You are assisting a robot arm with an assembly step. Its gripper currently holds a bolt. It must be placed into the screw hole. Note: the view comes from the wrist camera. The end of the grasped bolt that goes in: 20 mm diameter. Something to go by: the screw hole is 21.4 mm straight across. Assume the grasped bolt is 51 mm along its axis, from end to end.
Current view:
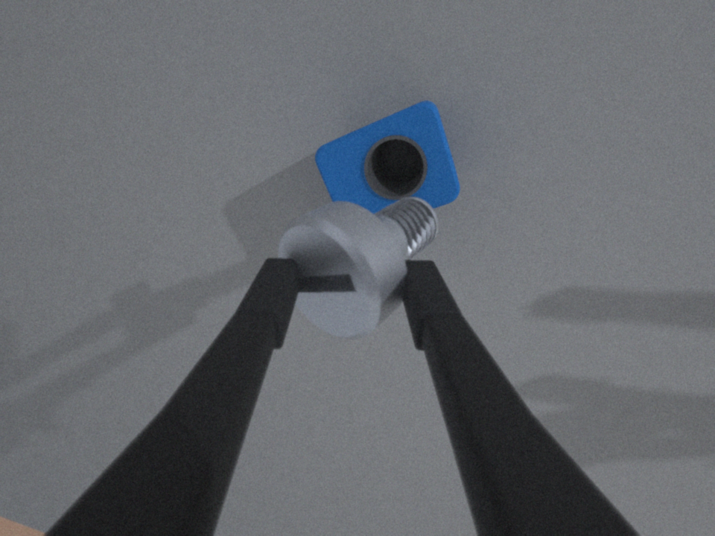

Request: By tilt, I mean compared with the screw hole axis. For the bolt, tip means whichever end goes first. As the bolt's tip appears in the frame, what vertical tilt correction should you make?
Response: Tip tilted down
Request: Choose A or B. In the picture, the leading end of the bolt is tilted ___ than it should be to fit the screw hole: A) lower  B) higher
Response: B
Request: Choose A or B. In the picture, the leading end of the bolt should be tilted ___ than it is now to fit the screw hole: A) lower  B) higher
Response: A
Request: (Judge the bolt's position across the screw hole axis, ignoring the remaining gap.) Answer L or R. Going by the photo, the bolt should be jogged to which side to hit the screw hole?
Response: L
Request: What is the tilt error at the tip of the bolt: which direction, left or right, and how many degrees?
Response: Right, 27°
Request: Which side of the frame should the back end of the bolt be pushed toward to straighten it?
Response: Right
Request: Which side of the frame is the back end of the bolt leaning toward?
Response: Left
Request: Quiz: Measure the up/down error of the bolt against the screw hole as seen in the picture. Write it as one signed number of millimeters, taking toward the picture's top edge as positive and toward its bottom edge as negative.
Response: -16.6 mm
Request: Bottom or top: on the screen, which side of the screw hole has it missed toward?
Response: bottom
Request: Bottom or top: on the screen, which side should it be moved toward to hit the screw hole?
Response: top
